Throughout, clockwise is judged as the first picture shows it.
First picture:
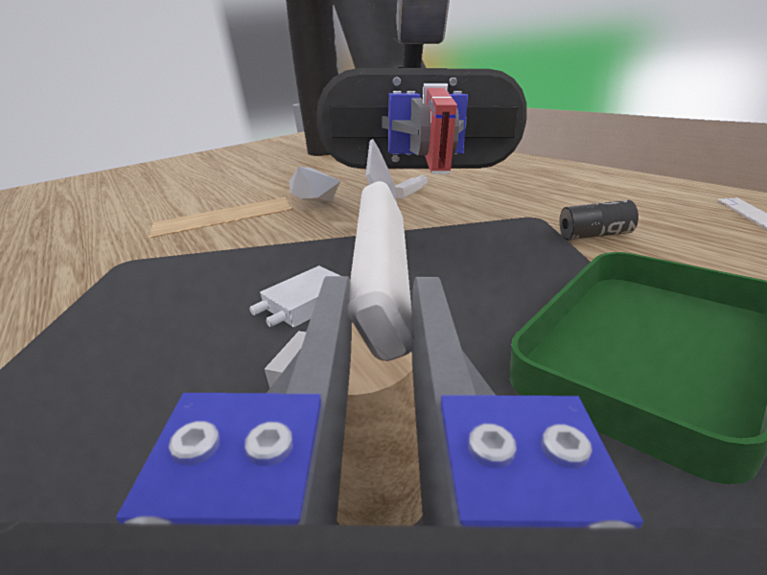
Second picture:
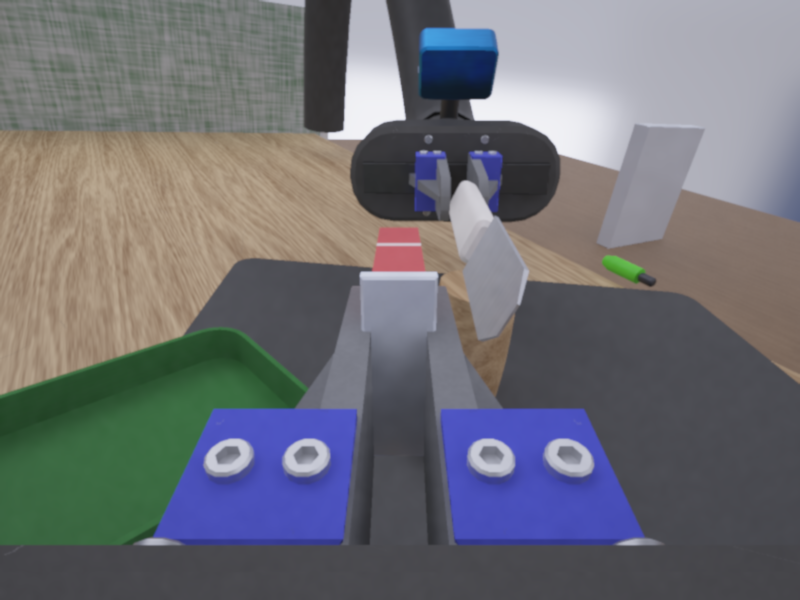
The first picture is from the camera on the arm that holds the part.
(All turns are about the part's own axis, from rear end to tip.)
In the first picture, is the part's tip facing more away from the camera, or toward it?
Away
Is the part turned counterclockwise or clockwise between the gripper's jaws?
Counterclockwise
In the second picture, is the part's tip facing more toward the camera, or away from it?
Toward
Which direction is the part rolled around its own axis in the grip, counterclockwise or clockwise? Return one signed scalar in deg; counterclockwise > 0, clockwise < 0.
25.4
